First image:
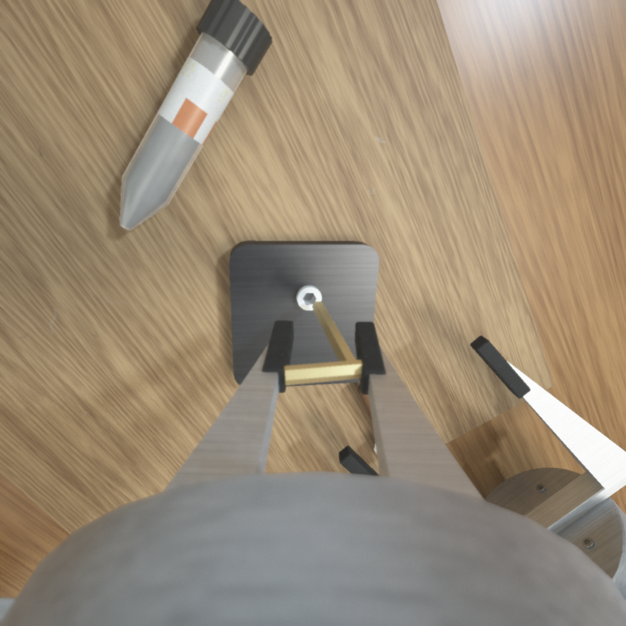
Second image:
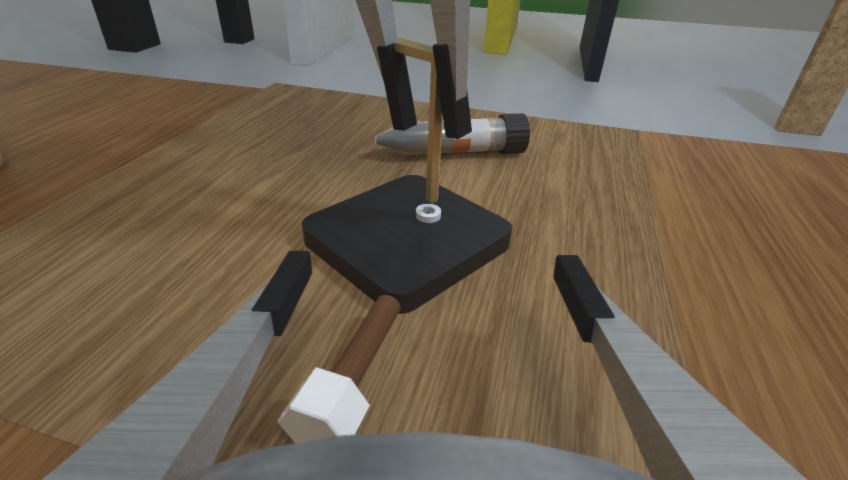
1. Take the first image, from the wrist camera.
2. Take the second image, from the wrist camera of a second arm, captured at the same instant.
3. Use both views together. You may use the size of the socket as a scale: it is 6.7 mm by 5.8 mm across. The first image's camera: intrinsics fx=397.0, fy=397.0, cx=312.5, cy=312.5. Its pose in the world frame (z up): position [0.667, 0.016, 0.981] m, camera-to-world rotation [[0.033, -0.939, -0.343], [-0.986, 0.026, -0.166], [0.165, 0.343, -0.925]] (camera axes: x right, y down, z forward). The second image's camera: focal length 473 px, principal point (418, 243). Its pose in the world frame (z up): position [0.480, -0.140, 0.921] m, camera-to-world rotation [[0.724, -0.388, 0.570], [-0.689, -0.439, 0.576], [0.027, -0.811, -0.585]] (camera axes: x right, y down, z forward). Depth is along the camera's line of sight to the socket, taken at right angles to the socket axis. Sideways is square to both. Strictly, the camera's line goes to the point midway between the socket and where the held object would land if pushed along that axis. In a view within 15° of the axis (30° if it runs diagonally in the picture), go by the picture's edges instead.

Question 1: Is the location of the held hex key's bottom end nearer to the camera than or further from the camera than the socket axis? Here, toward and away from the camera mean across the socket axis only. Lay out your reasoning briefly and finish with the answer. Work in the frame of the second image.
The second image: leading end at (431, 199), socket at (428, 210)
The first image: leading end at (318, 306), socket at (309, 299)
Let g be the gap along the axis, d the offset away from the second image's camera, and s the offset to the right in the second image
s ≈ 1.2 mm
In the second image it looks 4.6 mm out along the axis: 0.85 g + 0.53 d = 4.6
In the first image it looks 4.6 mm out along the axis: 0.35 g - 0.9 d - 0.27 s = 4.6
Solving: g = 7.1 mm, d = -2.7 mm
Answer: nearer

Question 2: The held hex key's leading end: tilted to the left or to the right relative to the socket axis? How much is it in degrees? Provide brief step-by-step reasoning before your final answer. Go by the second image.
Leading end at (431, 199)
30 mm back along its center line: (435, 134)
If it were straight, that would be at (435, 134)
The difference has a component of 0.0 px to the left
At about 2.51 px/mm, that's 0.0 / 2.51 = 0.0 mm
Its back end leans asin(0.0 / 30) = 0° that way
Answer: 0 deg

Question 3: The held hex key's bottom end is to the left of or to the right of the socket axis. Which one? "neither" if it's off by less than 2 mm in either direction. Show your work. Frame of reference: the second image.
Leading end at (431, 199), socket at (428, 210)
Gap along the axis ≈ 7.1 mm
Pushed straight in, it lands at (431, 213)
Its miss has a component of 2.7 px to the right
Scale that way ≈ 2.24 px/mm
Offset = 2.7 / 2.24 = 1.2 mm
Answer: neither
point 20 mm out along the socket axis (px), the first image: (317, 313)
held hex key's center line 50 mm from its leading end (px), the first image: (344, 355)
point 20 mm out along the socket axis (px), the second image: (430, 170)
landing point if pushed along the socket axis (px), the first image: (315, 301)
